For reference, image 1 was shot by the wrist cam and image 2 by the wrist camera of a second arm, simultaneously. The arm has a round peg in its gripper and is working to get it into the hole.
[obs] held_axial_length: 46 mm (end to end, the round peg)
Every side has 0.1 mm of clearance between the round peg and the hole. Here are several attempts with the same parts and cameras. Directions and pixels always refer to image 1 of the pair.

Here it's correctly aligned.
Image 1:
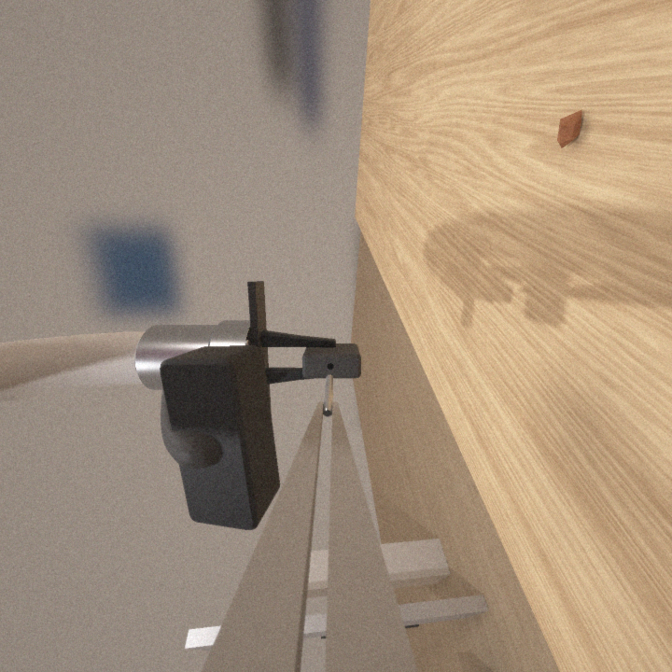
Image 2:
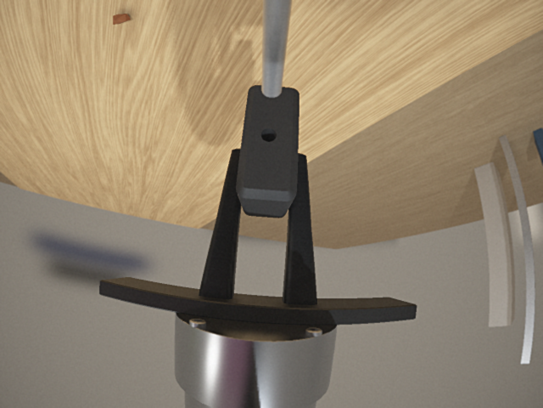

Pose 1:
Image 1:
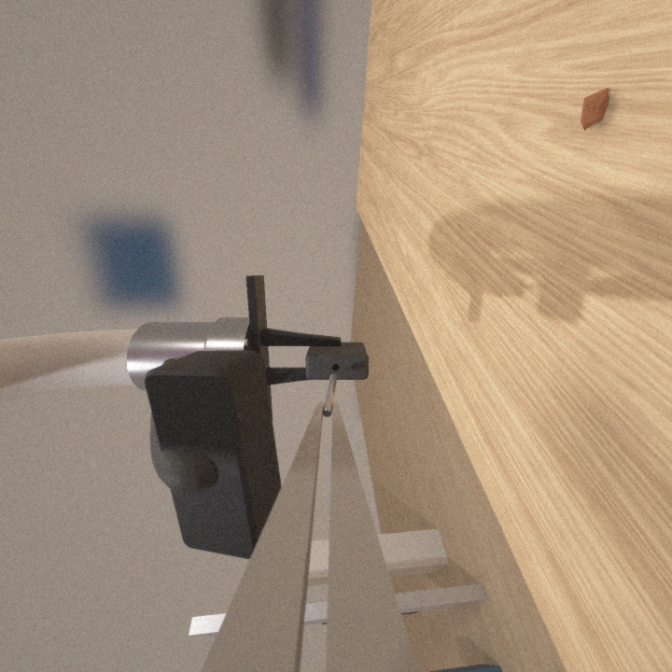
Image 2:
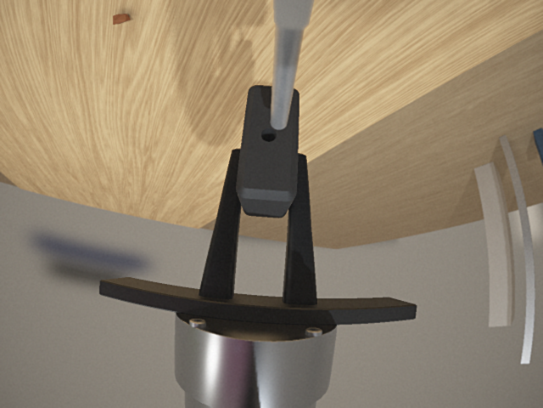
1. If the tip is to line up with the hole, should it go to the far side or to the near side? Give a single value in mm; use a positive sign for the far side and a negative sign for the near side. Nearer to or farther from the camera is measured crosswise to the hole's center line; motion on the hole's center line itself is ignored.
-3

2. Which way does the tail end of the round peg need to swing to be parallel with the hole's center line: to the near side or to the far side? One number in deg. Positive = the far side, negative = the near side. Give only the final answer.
0

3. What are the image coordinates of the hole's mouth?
(335, 367)

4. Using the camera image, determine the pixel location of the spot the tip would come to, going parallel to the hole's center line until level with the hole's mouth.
(333, 371)

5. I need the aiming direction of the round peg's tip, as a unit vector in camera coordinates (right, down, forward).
[0.06, -0.23, 0.97]

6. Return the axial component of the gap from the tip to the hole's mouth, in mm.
10 mm

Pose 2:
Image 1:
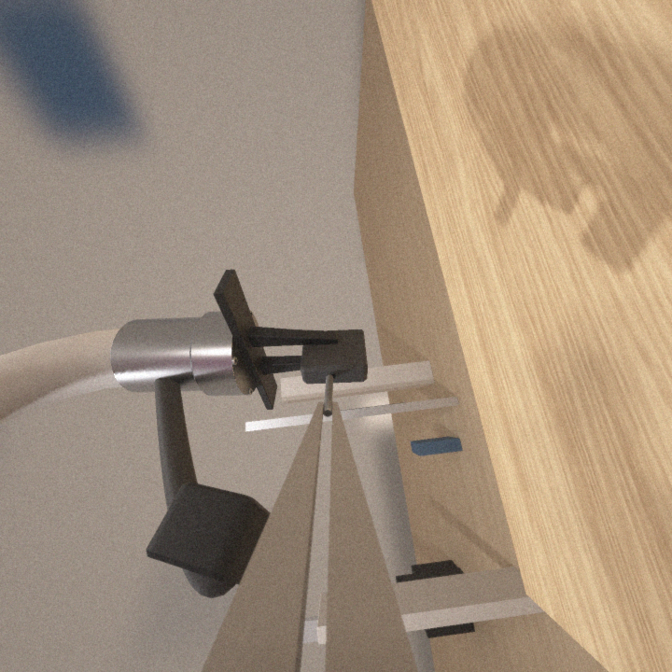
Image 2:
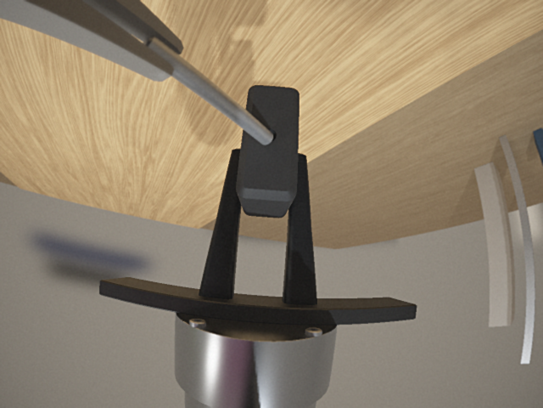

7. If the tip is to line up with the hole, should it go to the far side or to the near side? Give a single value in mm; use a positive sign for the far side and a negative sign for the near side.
0

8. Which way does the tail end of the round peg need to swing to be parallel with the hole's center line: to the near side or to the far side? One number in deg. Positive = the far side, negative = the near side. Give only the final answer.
33

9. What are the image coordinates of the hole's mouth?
(333, 376)

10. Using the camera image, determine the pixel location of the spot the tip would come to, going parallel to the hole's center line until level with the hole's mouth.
(329, 376)

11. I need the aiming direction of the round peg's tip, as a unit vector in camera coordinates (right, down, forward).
[0.00, -0.21, 0.98]

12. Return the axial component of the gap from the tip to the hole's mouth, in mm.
1 mm

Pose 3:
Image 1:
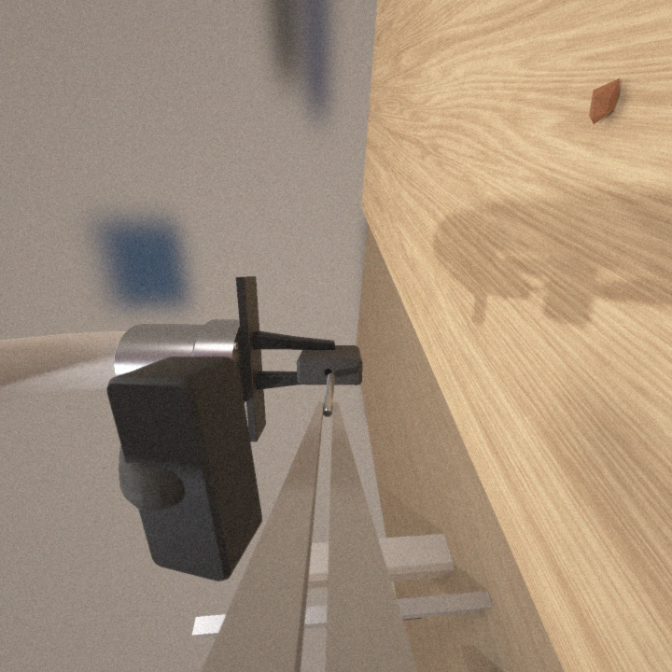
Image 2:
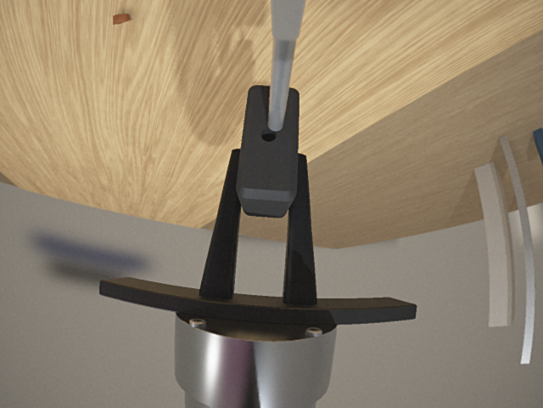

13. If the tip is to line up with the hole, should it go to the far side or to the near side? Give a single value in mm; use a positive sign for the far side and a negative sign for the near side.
-2

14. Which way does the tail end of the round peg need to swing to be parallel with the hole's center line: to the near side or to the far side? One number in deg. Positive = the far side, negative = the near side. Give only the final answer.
0

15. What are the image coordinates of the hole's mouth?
(327, 372)

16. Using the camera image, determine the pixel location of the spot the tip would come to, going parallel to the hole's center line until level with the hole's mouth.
(331, 375)

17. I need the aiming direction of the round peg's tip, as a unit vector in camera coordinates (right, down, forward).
[0.02, -0.24, 0.97]

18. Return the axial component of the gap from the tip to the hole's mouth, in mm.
2 mm

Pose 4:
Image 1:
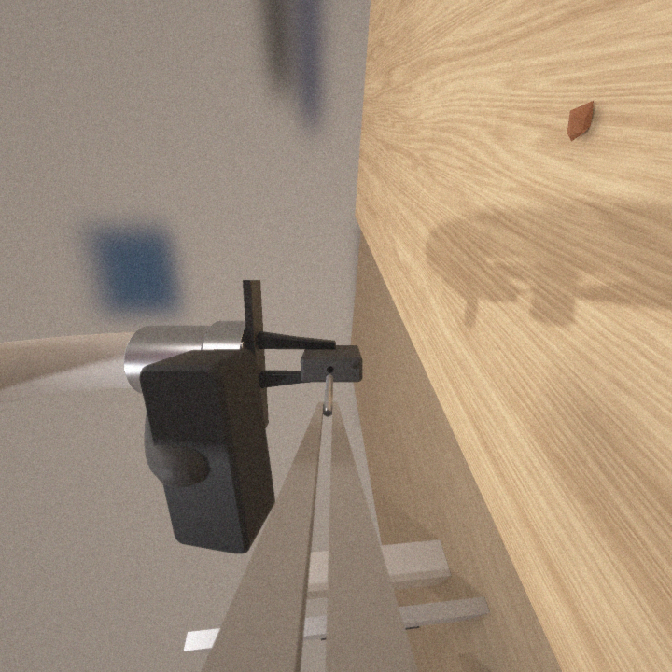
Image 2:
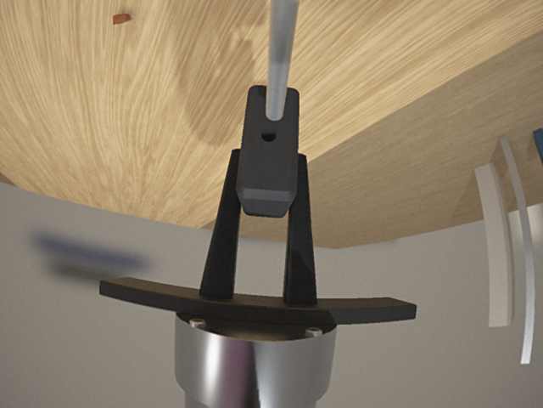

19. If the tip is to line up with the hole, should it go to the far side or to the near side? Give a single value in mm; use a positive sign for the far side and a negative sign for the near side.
-1

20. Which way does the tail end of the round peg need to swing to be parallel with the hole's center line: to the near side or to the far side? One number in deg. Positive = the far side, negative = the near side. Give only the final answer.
0

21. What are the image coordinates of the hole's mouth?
(330, 369)

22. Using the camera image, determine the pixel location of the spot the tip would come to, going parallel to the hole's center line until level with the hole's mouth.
(330, 371)

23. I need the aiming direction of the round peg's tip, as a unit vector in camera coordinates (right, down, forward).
[0.00, -0.21, 0.98]

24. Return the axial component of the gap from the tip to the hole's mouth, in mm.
12 mm

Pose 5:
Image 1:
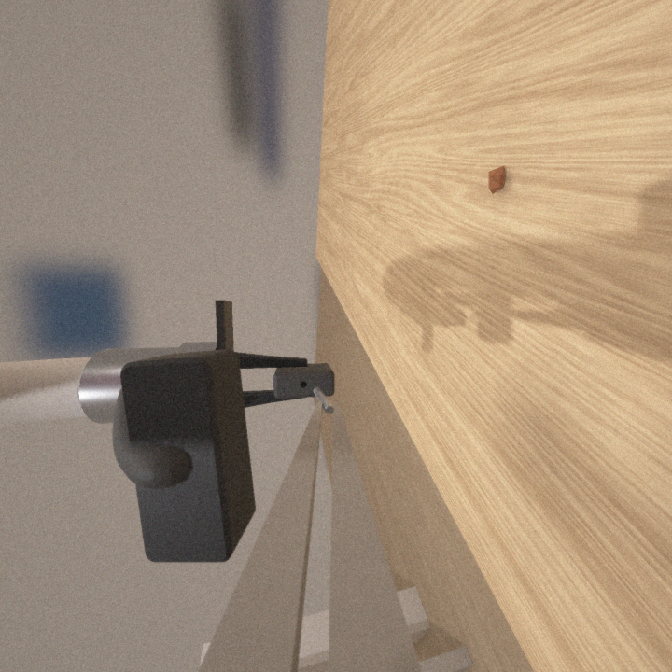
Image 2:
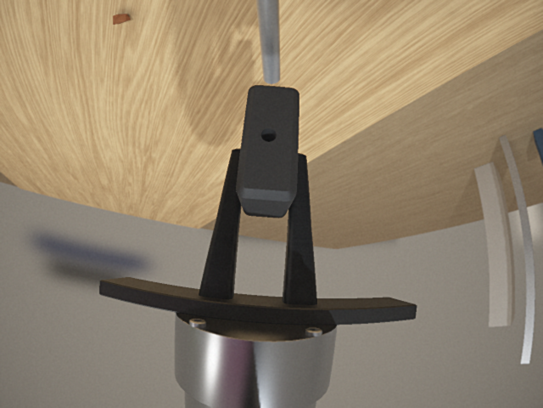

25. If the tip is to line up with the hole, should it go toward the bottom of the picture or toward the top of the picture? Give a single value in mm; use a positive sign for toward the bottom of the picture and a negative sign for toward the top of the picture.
0

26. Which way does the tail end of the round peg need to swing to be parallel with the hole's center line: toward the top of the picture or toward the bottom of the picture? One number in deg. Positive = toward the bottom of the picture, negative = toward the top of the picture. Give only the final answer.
4

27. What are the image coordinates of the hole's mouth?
(303, 384)

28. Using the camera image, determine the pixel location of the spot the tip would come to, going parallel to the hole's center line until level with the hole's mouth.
(315, 383)

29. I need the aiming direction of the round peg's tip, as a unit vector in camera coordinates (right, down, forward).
[-0.20, 0.00, 0.98]

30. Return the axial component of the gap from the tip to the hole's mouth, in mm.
17 mm
